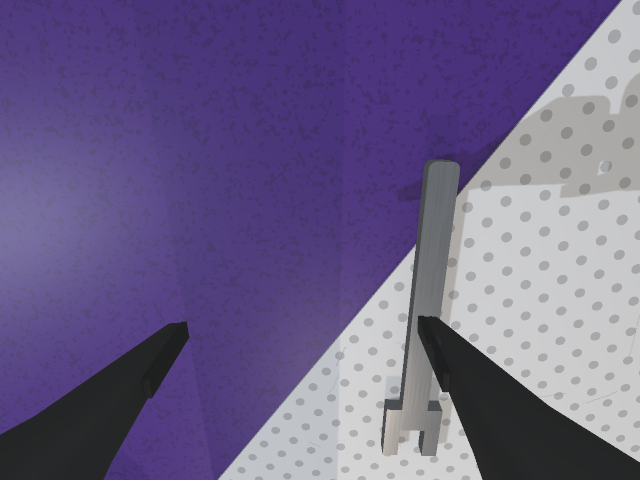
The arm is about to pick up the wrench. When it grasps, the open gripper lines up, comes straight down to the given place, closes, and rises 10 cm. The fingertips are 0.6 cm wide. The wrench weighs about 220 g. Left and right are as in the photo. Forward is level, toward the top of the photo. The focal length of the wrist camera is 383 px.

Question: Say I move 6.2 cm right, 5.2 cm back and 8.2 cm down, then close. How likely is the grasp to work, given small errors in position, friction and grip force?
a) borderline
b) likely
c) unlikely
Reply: b

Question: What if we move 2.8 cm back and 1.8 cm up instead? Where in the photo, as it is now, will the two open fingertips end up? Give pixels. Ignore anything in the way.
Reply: [177, 441] and [423, 436]

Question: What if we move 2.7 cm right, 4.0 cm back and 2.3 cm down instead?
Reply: [282, 384] and [463, 380]

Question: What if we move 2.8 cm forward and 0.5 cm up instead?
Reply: [171, 252] and [429, 244]

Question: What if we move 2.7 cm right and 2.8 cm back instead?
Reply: [273, 400] and [488, 395]
